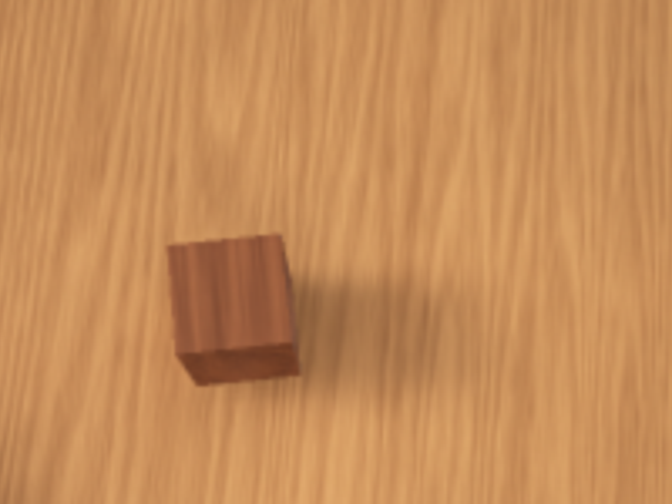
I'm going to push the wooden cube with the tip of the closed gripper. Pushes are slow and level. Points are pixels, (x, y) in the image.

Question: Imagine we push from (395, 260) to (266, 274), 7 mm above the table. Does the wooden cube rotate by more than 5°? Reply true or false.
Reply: true
